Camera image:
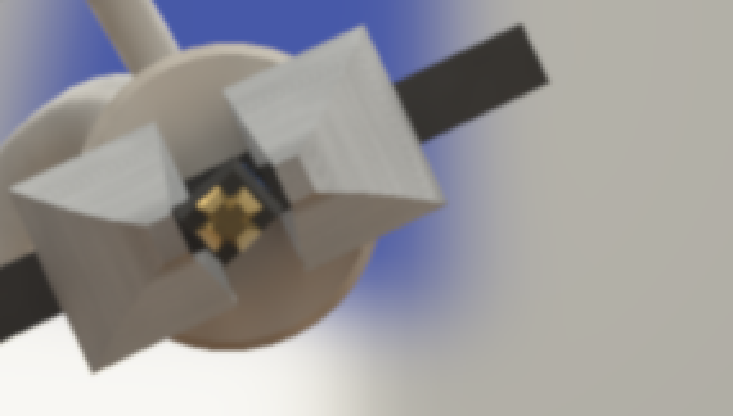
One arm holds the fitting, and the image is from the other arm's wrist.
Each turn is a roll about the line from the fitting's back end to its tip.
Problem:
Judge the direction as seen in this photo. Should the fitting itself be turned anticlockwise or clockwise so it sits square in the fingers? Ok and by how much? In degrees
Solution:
18.5 degrees clockwise
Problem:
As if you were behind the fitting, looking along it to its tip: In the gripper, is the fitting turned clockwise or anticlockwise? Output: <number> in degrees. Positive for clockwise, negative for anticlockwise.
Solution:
18.5
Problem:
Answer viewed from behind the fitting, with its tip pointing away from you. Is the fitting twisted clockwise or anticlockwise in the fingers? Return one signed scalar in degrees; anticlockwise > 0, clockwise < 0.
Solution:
-18.5
